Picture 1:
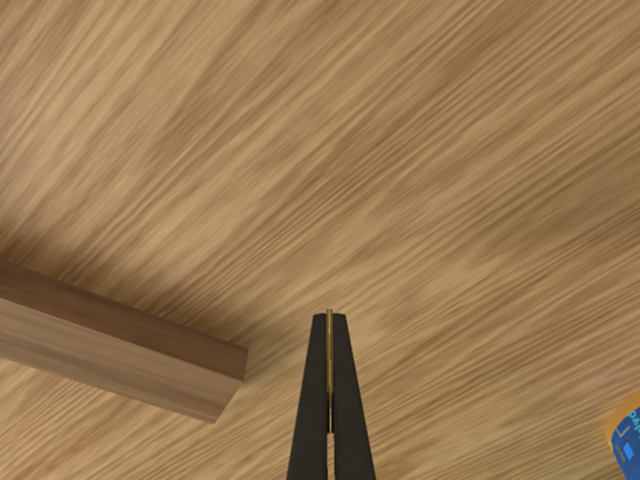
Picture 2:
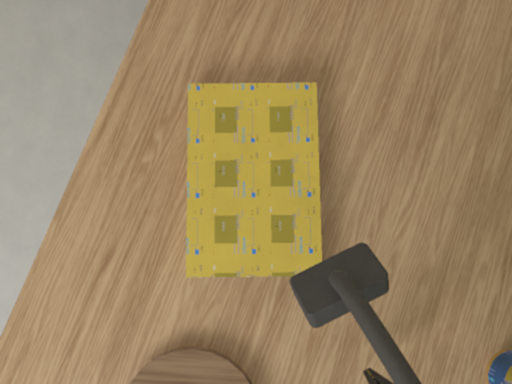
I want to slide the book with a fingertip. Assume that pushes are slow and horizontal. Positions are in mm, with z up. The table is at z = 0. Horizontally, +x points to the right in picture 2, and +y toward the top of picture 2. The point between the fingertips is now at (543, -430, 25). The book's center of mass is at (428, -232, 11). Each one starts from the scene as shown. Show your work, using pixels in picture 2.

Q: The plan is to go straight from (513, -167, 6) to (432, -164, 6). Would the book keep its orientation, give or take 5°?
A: Center of mass: (253, 178)
Path: (330, 121) to (256, 119)
Looking along the push, its line passes 68 mm right of the center of mass.
Pushing on the right turns it counterclockwise.
Answer: No

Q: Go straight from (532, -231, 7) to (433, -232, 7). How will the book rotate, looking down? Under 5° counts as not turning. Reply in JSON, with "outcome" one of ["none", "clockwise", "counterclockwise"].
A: Center of mass: (253, 178)
Path: (349, 178) to (257, 179)
The line of the push goes through the center of mass.
That leaves almost no lever to turn it.
Answer: {"outcome": "none"}

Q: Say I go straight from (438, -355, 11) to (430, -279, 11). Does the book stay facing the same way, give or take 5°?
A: Center of mass: (253, 178)
Path: (262, 296) to (254, 222)
Looking along the push, its line passes 3 mm left of the center of mass.
That leaves almost no lever to turn it.
Answer: Yes.

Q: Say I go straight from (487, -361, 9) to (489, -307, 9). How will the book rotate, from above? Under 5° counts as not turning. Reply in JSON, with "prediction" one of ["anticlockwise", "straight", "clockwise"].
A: Center of mass: (253, 178)
Path: (309, 301) to (310, 249)
Looking along the push, its line passes 63 mm right of the center of mass.
Pushing on the right turns it counterclockwise.
Answer: {"prediction": "anticlockwise"}
